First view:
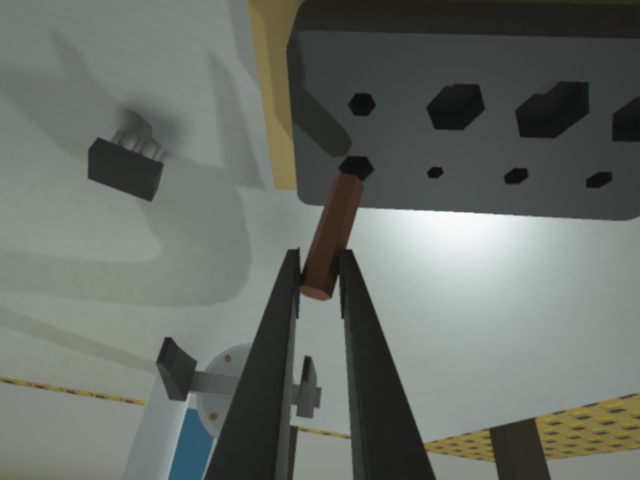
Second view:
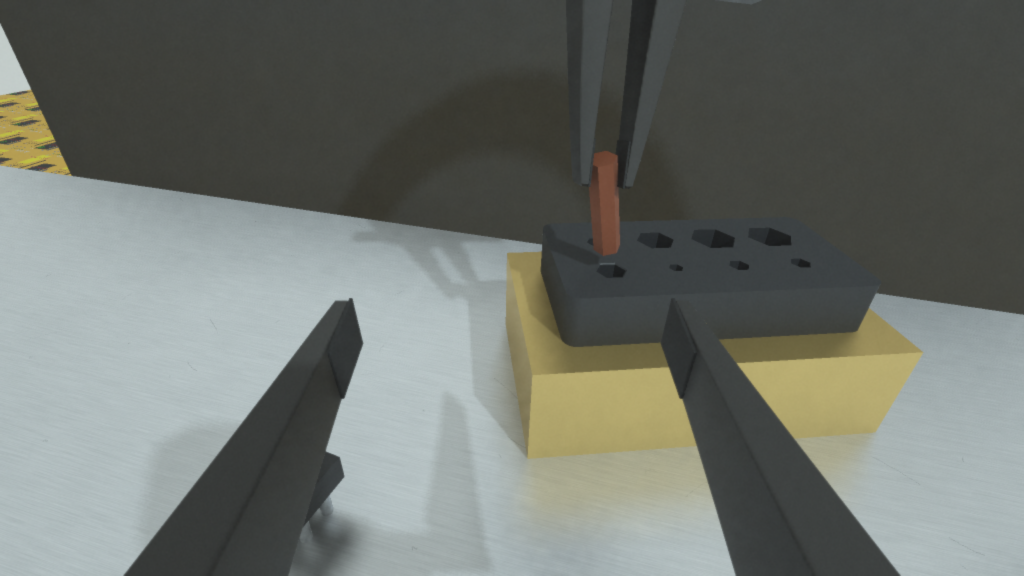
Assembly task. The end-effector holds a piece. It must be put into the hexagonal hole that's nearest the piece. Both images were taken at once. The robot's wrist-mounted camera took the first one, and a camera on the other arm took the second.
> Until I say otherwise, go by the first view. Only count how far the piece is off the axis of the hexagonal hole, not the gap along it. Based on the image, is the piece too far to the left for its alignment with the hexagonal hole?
Yes

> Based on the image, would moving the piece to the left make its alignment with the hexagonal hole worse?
Yes

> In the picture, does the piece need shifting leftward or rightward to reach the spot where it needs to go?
It needs shifting rightward.

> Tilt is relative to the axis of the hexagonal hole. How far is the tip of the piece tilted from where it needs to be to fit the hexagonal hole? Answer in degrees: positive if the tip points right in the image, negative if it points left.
+13°

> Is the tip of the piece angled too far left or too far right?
Too far right

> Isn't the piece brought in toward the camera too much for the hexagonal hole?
Yes

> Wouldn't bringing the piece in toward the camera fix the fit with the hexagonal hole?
No

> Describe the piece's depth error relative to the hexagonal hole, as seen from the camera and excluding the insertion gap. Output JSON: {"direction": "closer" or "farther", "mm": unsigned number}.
{"direction": "closer", "mm": 2.2}

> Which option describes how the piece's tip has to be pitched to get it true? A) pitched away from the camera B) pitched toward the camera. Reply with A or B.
A
